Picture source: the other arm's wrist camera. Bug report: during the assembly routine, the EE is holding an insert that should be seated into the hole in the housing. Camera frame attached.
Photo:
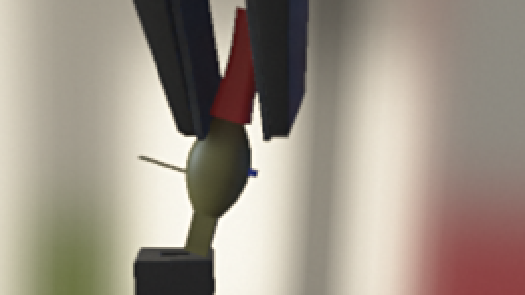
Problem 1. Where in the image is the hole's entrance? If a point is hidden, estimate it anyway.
[174, 254]
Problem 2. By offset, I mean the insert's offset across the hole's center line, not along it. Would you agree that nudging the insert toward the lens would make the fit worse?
Yes
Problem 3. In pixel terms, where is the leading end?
[196, 253]
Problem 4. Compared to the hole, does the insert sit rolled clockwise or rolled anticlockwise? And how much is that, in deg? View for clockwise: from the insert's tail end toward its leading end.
Can't tell exactly from this view: probably between 24° clockwise and 14° anticlockwise. A closer look or another angle would help.
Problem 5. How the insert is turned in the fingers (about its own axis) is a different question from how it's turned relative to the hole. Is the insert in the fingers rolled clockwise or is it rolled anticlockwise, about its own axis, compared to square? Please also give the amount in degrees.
Hard to tell from this view: somewhere between 4° clockwise and 33° anticlockwise. I'd look again from closer, or from another side.
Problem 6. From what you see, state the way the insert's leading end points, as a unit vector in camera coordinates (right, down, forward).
[-0.26, 0.91, 0.32]
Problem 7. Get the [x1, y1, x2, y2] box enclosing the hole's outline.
[160, 252, 189, 255]
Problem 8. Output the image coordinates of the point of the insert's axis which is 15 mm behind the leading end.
[222, 151]
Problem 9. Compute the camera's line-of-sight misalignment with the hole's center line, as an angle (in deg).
77
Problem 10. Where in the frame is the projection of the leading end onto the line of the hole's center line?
[174, 249]
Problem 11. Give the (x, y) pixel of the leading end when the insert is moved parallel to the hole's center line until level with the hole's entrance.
[196, 257]
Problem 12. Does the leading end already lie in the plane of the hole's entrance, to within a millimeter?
Yes
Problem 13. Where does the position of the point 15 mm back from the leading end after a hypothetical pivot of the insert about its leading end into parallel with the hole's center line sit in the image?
[194, 148]
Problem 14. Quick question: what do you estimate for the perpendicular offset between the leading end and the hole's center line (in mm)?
4.0
